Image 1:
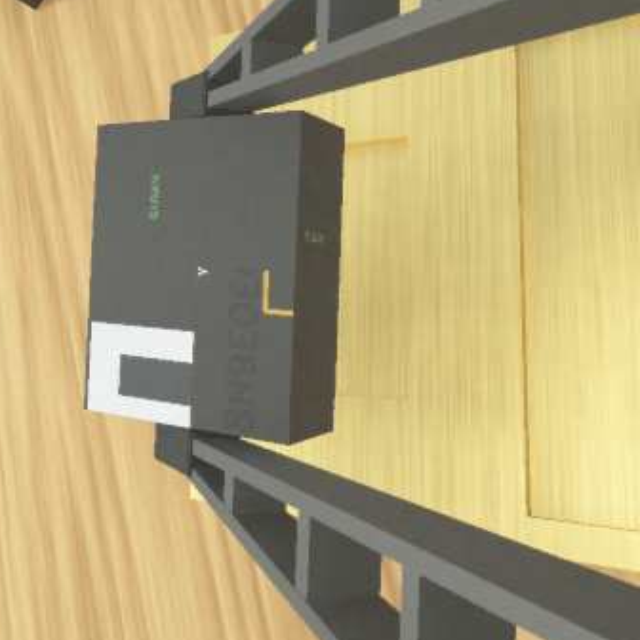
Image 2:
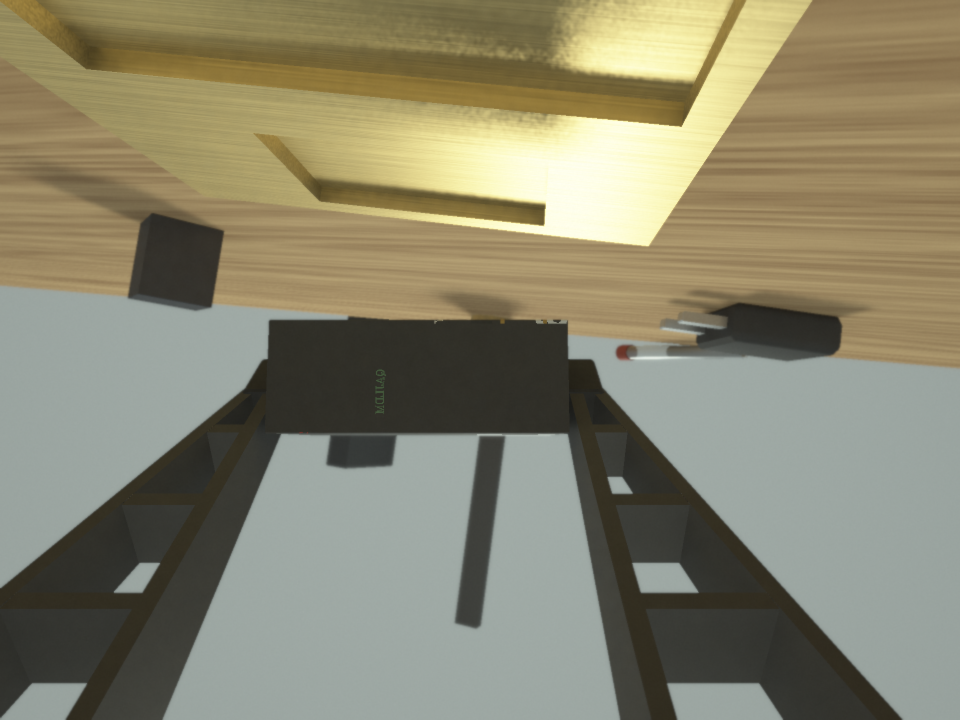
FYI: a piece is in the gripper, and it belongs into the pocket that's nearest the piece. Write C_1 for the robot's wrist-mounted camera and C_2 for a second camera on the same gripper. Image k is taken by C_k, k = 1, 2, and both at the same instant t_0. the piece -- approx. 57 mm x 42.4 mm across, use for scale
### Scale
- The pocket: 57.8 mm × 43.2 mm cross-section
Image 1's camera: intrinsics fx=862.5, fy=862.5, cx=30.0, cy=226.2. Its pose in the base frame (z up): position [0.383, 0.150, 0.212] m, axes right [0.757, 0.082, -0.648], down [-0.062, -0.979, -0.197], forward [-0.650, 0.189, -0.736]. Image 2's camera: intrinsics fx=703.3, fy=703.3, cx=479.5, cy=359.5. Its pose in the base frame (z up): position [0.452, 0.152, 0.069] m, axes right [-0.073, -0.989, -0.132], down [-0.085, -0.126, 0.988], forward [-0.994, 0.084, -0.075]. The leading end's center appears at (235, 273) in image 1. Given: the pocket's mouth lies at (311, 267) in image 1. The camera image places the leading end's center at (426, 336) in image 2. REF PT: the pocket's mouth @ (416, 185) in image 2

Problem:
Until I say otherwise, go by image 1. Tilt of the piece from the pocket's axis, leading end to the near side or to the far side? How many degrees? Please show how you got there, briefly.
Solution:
Leading end at (235, 273)
20 mm back along its center line: (188, 270)
If it were straight, that would be at (185, 256)
The difference has a component of 7.1 px to the near side
At about 4.62 px/mm, that's 7.1 / 4.62 = 1.5 mm
Its tail end leans asin(1.5 / 20) = 4° that way, so its leading end points to the far side
=> 4° to the far side
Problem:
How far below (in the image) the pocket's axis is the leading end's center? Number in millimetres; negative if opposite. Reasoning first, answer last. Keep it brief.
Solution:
Leading end at (235, 273), pocket at (311, 267)
Gap along the axis ≈ 32.9 mm
Pushed straight in, it lands at (302, 295)
Its miss has a component of 29.6 px toward the bottom of the picture
Scale that way ≈ 4.31 px/mm
Offset = 29.6 / 4.31 = 6.9 mm
=> 6.9
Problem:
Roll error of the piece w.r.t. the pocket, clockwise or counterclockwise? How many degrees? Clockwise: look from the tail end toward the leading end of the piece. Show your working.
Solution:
Across its leading end, its midline runs from (230, 413) to (241, 134)
Matched to the pocket, that would run from (239, 415) to (232, 135)
So it's rolled about 4° clockwise
=> 4° clockwise
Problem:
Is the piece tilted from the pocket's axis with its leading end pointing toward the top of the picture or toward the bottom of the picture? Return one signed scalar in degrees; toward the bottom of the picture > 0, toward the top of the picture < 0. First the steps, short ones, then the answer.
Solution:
Leading end at (235, 273)
20 mm back along its center line: (188, 270)
If it were straight, that would be at (185, 256)
The difference has a component of 12.3 px toward the bottom of the picture
At about 5.36 px/mm, that's 12.3 / 5.36 = 2.3 mm
Its tail end leans asin(2.3 / 20) = 7° that way, so its leading end points toward the top of the picture
=> -7
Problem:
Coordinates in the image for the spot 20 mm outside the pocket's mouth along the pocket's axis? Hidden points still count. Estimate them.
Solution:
(273, 252)
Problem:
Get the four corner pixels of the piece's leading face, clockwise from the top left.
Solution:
(152, 140), (345, 128), (334, 430), (140, 399)
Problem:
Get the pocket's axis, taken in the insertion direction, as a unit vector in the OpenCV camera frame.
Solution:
[0.65, 0.20, 0.74]
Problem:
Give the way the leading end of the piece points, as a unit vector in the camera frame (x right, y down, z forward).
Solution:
[0.63, 0.06, 0.78]
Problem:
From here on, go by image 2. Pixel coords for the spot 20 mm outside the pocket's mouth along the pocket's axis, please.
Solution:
(403, 273)
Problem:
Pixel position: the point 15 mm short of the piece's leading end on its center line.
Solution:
(426, 404)
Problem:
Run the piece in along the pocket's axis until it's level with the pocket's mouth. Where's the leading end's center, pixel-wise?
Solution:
(446, 191)
